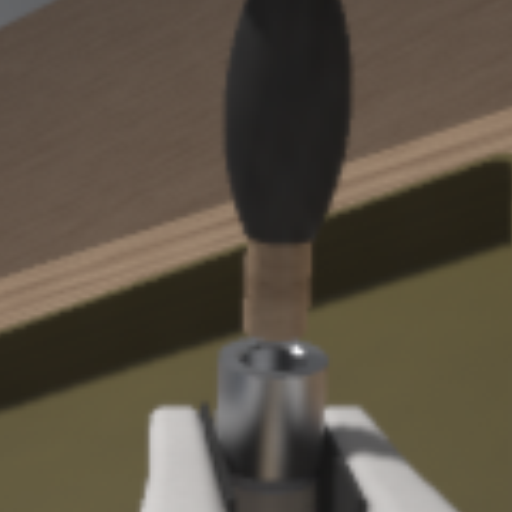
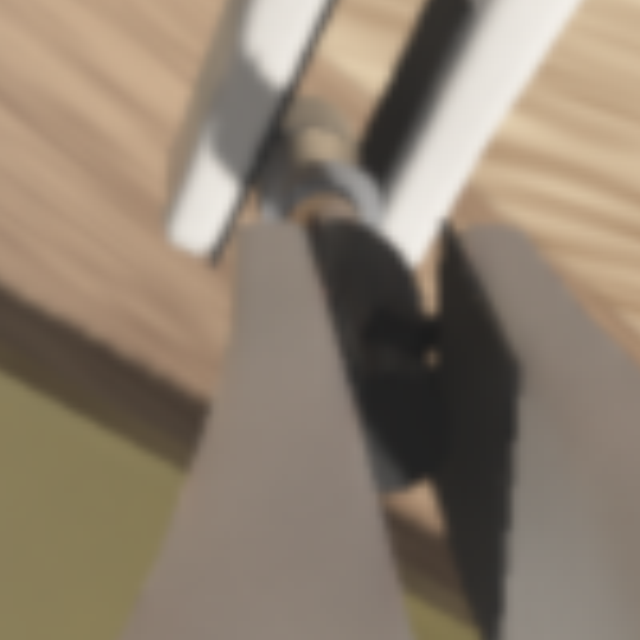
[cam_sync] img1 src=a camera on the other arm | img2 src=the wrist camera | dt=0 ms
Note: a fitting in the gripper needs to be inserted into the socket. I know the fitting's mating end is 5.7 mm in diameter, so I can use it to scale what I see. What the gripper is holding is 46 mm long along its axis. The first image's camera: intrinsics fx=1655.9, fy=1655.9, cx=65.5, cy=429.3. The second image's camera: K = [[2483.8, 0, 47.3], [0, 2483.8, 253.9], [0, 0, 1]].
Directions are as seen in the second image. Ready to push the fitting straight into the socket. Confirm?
Yes. It's lined up and straight, so push it straight in.
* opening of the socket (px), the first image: (273, 357)
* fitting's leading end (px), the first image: (274, 330)
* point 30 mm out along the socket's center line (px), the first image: (292, 18)
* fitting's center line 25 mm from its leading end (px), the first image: (290, 48)
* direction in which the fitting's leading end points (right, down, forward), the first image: [0.00, 0.91, 0.42]
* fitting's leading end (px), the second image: (324, 227)
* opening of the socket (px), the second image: (321, 218)
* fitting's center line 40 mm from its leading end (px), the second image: (378, 402)
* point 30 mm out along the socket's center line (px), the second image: (358, 338)
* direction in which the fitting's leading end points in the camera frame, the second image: [0.02, -0.29, 0.96]
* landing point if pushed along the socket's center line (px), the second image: (322, 218)
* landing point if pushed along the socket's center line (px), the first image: (273, 357)
